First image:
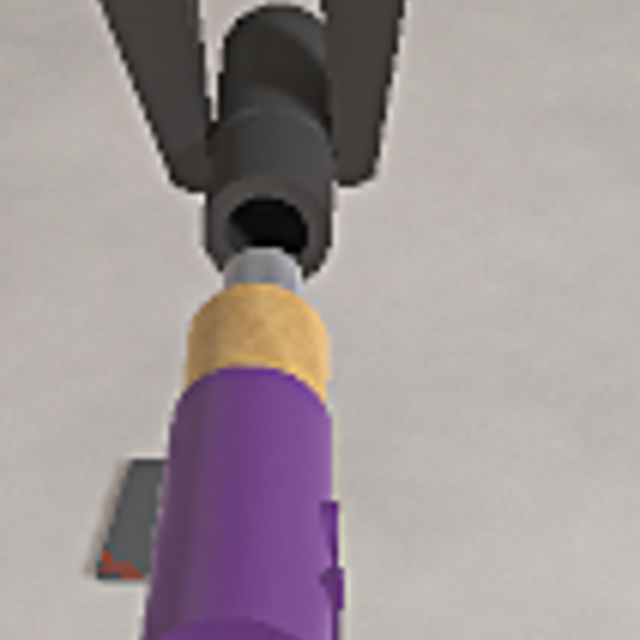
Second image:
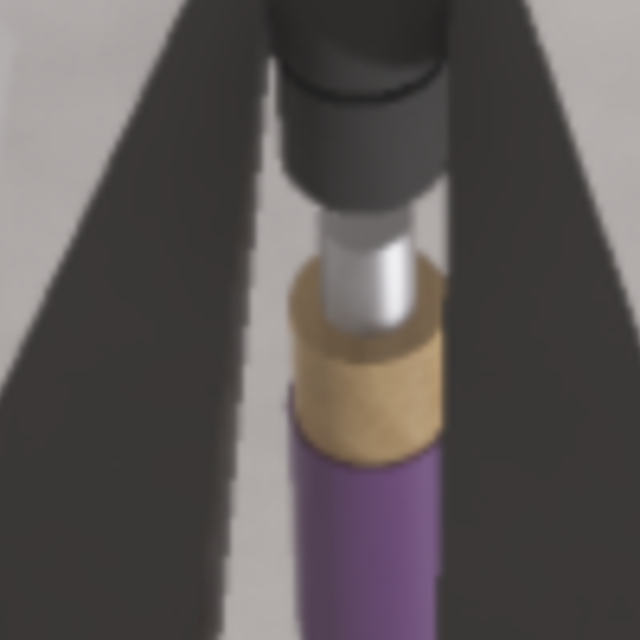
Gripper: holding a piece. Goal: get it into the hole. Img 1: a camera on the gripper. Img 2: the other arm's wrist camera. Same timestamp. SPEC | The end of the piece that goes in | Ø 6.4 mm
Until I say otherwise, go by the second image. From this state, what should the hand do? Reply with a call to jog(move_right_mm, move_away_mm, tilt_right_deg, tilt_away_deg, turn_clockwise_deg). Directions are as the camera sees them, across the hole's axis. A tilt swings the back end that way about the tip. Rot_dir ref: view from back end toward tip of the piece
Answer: jog(0.0, -0.1, 0, 0, 0)
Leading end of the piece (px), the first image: (263, 279)
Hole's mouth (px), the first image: (266, 234)
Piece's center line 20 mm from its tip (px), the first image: (252, 431)
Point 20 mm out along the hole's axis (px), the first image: (255, 379)
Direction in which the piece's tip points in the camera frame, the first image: [0.01, -0.73, 0.68]
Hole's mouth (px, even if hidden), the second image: (364, 149)
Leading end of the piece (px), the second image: (366, 215)
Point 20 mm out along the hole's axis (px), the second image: (369, 343)
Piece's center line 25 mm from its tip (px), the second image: (373, 439)
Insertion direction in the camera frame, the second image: [0.04, -0.69, -0.73]
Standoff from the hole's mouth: 6.5 mm
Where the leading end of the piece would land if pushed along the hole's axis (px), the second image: (364, 149)
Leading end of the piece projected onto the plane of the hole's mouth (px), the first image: (266, 235)
